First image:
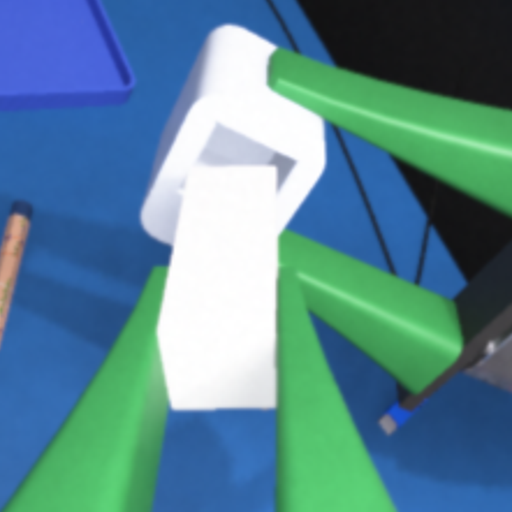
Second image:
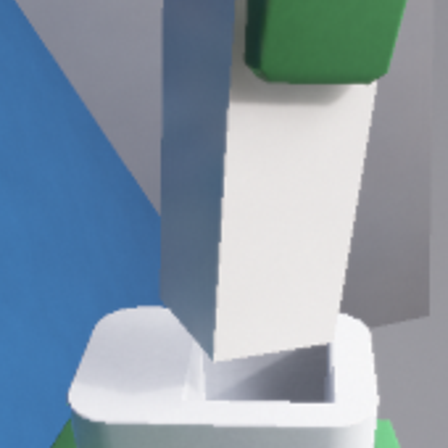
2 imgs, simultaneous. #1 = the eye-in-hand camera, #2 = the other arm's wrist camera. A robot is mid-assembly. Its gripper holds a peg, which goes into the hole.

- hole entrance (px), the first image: [238, 177]
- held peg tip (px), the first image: [235, 204]
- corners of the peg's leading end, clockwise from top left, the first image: [190, 167], [275, 166], [277, 238], [198, 239]
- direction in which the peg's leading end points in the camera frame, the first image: [-0.01, -0.67, 0.74]
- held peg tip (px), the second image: [245, 320]
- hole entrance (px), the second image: [261, 361]
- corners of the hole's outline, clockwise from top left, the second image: [200, 326], [328, 329], [331, 401], [185, 397]
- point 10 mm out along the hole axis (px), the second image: [261, 296]
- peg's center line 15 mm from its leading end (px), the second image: [255, 210]
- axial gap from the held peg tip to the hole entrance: 6.9 mm
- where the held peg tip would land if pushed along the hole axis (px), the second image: [246, 363]
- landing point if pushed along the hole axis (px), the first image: [237, 185]

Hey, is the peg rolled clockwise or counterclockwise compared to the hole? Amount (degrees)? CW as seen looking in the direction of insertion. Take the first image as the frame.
30 degrees counterclockwise

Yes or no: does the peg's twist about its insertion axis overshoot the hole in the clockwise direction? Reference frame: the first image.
No

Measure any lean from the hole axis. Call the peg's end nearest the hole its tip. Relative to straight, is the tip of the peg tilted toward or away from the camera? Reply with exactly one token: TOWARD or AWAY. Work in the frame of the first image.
AWAY

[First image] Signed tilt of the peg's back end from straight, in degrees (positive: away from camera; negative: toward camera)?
-6°

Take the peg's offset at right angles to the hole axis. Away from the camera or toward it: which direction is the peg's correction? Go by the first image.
Toward the camera.

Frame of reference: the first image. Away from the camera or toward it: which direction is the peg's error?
Away from the camera.

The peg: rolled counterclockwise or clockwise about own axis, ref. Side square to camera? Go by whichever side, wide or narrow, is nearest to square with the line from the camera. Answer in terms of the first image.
counterclockwise

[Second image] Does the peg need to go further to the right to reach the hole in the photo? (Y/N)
Y

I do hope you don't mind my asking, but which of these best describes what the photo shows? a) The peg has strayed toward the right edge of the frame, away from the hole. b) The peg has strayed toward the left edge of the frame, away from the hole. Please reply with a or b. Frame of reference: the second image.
b
